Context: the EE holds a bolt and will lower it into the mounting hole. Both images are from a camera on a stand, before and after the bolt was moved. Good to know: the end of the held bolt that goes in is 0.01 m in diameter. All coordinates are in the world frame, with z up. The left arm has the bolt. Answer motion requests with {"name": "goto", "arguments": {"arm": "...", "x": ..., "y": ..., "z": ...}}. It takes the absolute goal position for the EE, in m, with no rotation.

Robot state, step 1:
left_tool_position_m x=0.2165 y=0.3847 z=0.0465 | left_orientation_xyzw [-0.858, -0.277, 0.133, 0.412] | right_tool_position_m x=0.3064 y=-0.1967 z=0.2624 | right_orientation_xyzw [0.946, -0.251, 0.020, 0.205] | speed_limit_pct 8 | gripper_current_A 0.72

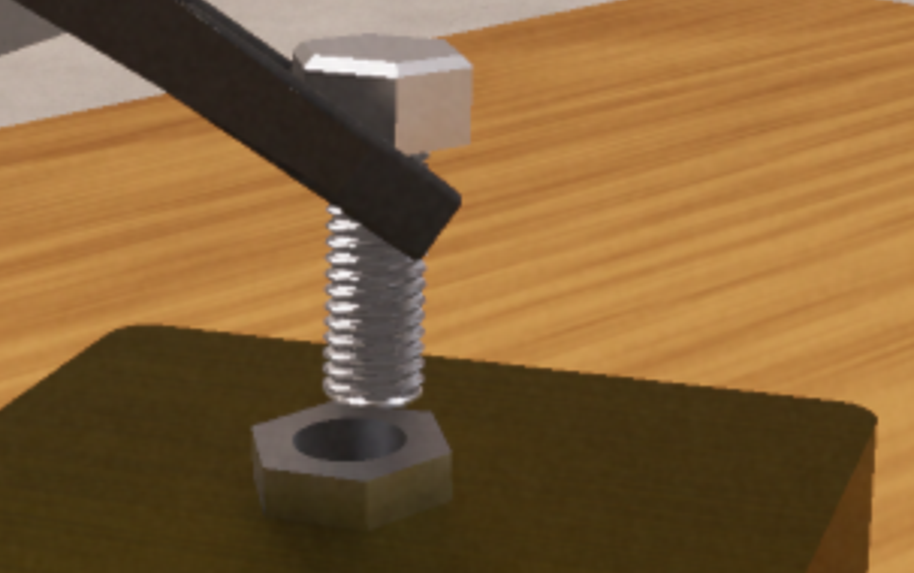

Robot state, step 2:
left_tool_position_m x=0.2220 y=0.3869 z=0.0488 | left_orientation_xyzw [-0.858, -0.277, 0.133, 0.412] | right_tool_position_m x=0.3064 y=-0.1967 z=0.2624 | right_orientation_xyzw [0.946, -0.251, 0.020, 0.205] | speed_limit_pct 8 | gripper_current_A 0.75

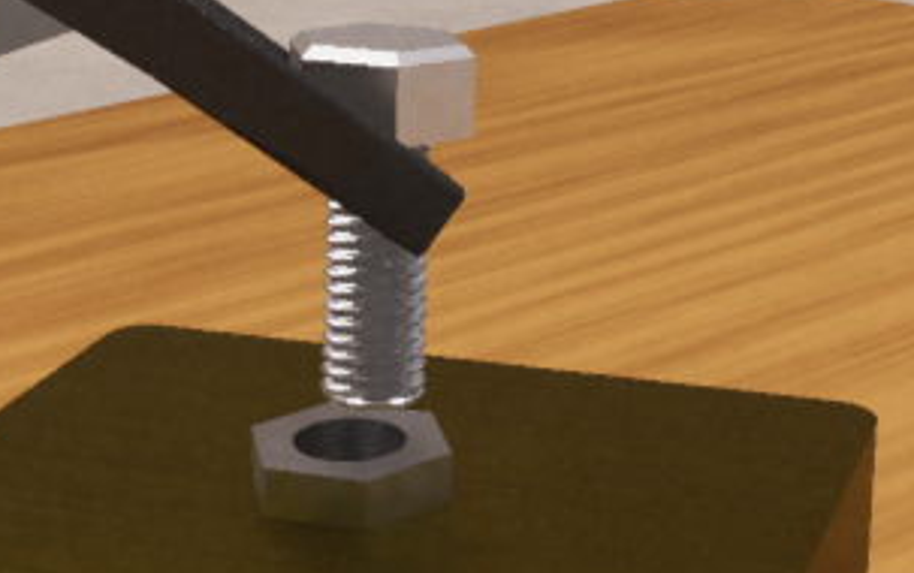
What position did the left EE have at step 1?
x=0.2165 y=0.3847 z=0.0465

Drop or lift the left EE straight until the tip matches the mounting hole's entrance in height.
{"name": "goto", "arguments": {"arm": "left", "x": 0.2220, "y": 0.3869, "z": 0.0451}}

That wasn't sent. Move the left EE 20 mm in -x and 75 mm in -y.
{"name": "goto", "arguments": {"arm": "left", "x": 0.2020, "y": 0.3119, "z": 0.0488}}

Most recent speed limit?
8%
